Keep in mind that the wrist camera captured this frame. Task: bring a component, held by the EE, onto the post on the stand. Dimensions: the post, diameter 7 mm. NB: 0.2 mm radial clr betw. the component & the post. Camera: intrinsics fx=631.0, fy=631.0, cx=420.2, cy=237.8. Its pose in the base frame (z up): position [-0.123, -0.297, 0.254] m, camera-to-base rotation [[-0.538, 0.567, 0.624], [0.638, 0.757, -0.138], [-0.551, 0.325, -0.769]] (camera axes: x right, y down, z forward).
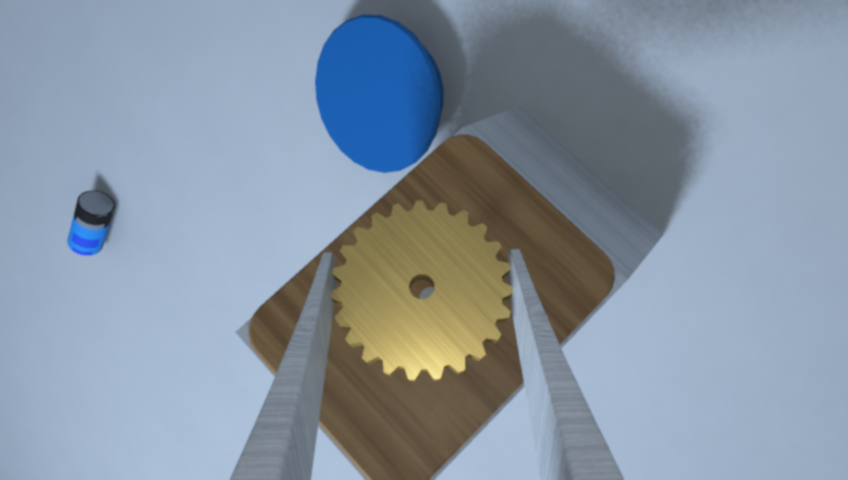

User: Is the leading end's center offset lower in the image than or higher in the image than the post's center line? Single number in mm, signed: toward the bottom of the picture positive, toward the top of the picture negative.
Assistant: -1.4

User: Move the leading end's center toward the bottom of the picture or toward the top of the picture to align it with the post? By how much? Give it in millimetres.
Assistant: 1.4 mm down

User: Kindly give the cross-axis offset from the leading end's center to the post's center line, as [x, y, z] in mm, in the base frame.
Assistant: [-1.0, 2.8, -0.8]

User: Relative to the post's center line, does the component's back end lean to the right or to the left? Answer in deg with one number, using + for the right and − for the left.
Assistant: 0

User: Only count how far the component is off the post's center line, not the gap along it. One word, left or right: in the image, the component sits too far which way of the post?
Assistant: left

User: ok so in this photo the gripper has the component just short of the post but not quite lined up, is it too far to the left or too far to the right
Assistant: too far to the left

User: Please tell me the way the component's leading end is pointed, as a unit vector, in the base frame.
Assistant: [0.75, 0.08, -0.65]

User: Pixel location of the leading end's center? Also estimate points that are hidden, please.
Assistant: (421, 291)

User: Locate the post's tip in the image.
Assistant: (431, 298)

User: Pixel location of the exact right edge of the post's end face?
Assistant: (442, 298)

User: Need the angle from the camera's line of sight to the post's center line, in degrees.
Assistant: 11

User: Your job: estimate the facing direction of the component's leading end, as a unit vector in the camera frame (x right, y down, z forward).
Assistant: [0.01, 0.28, 0.96]

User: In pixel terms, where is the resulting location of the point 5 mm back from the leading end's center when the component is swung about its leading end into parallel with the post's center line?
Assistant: (421, 288)

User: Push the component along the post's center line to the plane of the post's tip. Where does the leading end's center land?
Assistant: (422, 293)
